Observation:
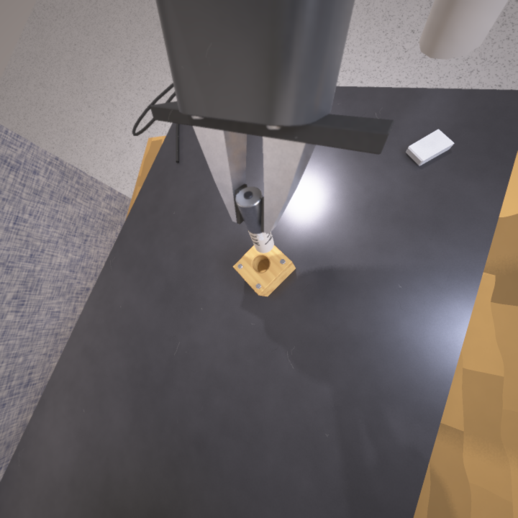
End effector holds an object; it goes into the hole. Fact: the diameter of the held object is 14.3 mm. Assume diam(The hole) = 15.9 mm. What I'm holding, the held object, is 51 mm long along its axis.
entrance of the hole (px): (260, 263)
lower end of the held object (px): (264, 244)
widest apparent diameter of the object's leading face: 19 px
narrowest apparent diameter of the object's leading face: 16 px
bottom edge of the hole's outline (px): (260, 272)
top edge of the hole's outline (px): (260, 254)
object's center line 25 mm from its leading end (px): (257, 224)
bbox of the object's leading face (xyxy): [255, 236, 274, 253]
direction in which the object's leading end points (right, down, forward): [0.21, 0.45, 0.87]
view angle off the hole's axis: 19°
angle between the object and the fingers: 22°

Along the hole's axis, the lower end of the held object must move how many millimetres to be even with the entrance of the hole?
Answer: Unclear from this far: about 23 to 42 mm. A closer look would help.
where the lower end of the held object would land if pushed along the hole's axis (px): (272, 254)

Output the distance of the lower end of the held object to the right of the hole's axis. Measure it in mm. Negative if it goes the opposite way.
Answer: +11.2

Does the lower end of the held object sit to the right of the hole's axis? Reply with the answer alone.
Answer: yes

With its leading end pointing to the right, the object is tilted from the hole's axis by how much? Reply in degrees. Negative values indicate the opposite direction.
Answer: -4

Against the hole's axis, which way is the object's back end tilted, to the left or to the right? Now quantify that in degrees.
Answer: 4° right

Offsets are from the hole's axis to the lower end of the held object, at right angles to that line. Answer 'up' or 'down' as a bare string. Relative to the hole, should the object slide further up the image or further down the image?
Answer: down

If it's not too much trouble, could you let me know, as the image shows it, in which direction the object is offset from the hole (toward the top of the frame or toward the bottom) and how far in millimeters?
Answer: Toward the top of the frame, 7.5 mm

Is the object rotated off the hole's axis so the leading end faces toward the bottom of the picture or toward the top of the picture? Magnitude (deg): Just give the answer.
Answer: 14° down
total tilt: 15°
